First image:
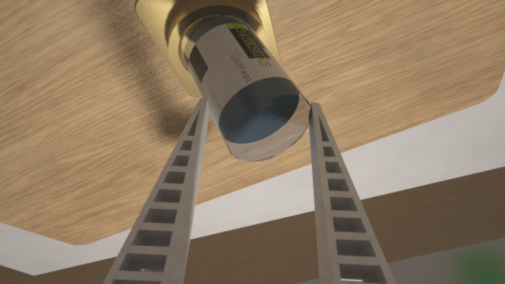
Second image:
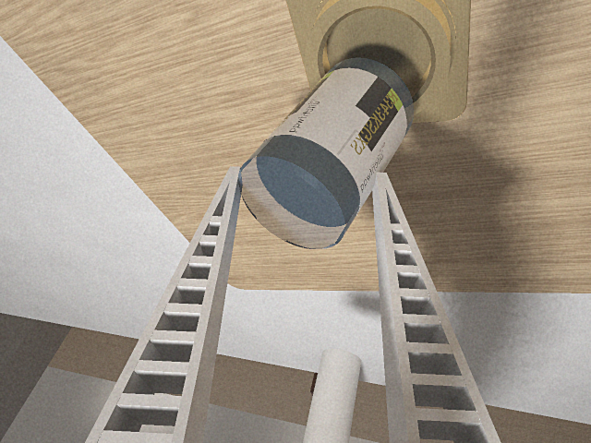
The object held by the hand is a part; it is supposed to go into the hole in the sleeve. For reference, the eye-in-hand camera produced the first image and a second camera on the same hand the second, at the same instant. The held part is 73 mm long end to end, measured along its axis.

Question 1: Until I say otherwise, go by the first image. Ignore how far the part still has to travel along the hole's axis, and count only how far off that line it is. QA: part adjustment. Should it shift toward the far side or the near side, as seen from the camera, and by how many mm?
Far side, 11.5 mm

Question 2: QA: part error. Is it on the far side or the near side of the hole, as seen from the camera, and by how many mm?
Near side, 11.5 mm

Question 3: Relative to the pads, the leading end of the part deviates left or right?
left

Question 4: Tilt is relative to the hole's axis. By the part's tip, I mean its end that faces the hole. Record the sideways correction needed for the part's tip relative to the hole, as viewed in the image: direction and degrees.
Right, 15°

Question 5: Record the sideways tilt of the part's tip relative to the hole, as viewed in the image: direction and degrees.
Left, 15°

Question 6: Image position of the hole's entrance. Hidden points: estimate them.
x=219, y=51

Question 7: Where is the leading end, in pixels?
x=219, y=48

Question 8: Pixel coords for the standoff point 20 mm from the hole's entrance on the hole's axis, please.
x=222, y=71

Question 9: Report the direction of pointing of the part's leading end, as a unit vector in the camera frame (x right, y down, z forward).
[-0.41, -0.73, 0.55]

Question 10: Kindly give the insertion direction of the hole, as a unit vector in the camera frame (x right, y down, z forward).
[-0.16, -0.78, 0.60]

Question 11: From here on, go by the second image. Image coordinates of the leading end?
x=367, y=103

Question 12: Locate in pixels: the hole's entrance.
x=374, y=66

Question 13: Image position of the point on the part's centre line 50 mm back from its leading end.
x=316, y=170

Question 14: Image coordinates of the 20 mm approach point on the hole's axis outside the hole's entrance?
x=367, y=91

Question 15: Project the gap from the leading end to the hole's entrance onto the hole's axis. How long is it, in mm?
12.1 mm

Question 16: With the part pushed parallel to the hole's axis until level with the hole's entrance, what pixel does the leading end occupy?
x=371, y=88

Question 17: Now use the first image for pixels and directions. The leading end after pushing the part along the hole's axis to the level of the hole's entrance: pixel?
x=217, y=36
